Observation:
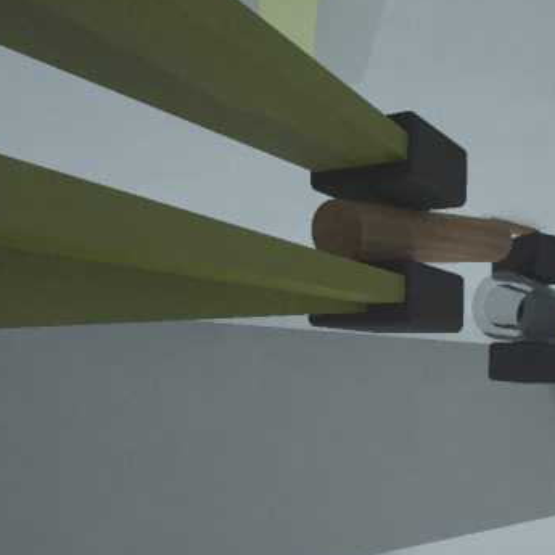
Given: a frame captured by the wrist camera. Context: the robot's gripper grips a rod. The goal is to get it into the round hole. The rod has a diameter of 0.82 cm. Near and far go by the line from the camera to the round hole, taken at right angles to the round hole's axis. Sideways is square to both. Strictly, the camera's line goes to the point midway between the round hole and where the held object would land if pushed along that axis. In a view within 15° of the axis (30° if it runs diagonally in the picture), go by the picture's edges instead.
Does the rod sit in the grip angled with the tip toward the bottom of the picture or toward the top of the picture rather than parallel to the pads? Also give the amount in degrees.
up, 10°
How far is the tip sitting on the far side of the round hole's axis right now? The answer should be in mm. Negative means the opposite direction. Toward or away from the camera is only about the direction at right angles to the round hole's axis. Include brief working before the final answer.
Tip at (493, 240), round hole at (502, 305)
Gap along the axis ≈ 2.7 mm
Pushed straight in, it lands at (499, 243)
Its miss has a component of 23.0 px to the far side
Scale that way ≈ 4.42 px/mm
Offset = 23.0 / 4.42 = 5.2 mm
Answer: 5.2
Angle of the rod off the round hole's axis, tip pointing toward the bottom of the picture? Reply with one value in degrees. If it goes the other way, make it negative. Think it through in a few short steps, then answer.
Tip at (493, 240)
30 mm back along its center line: (406, 236)
If it were straight, that would be at (406, 198)
The difference has a component of 34.9 px toward the bottom of the picture
At about 6.73 px/mm, that's 34.9 / 6.73 = 5.2 mm
Its tail end leans asin(5.2 / 30) = 10° that way, so its tip points toward the top of the picture
Answer: -10
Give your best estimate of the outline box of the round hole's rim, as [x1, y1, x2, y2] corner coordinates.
[482, 283, 522, 327]
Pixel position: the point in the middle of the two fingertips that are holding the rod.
(417, 244)
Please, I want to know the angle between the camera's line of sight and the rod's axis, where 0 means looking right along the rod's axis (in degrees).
26°
